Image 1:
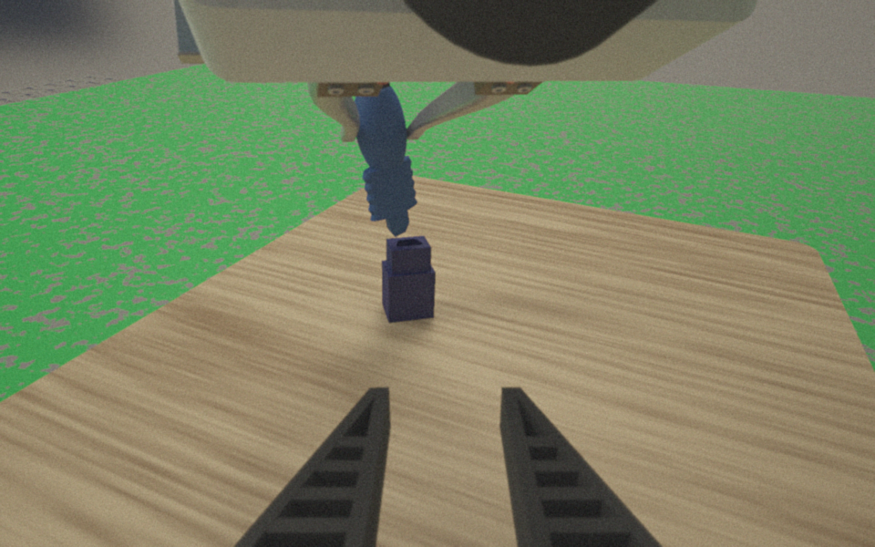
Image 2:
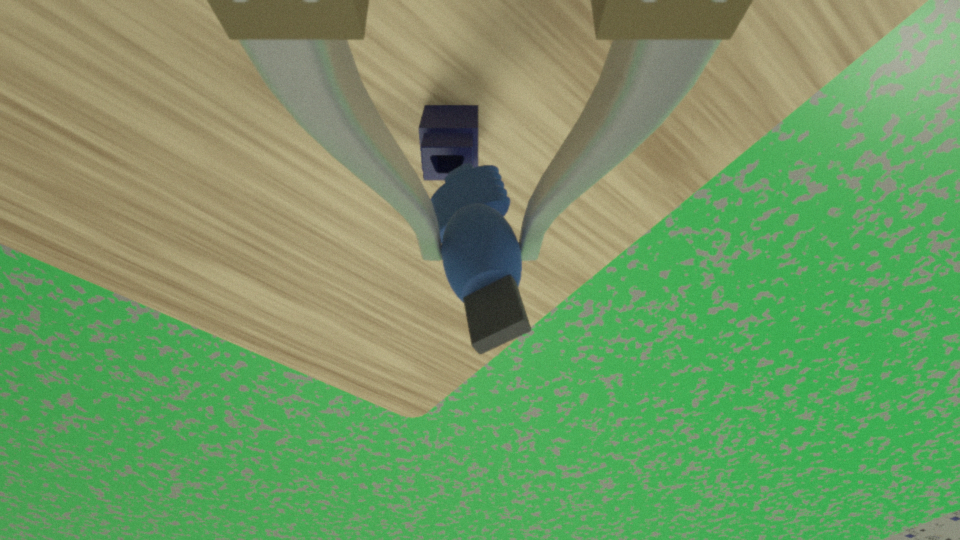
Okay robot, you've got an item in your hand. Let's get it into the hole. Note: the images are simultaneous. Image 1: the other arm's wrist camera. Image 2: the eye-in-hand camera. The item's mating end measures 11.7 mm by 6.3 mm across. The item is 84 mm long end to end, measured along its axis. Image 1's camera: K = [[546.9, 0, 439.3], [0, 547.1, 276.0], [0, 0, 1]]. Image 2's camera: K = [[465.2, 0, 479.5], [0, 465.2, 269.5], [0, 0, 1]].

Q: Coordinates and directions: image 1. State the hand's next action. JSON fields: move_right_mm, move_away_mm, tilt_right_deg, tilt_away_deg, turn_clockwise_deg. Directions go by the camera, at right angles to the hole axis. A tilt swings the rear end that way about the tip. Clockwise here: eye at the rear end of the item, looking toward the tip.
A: {"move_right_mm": 5.0, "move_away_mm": 0.5, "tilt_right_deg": 9, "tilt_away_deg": 0, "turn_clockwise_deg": 28}
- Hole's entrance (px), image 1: [408, 242]
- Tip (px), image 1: [398, 233]
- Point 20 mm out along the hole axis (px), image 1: [409, 203]
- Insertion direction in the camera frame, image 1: [-0.04, 0.88, 0.48]
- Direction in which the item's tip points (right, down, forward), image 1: [0.11, 0.87, 0.49]
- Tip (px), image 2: [459, 171]
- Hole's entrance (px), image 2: [447, 164]
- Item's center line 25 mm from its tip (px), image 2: [468, 207]
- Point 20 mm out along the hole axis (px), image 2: [444, 189]
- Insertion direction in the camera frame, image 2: [0.00, -0.62, 0.78]
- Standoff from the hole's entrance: 4.8 mm
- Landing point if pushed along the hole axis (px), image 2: [460, 165]
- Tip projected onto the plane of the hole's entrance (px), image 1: [398, 242]
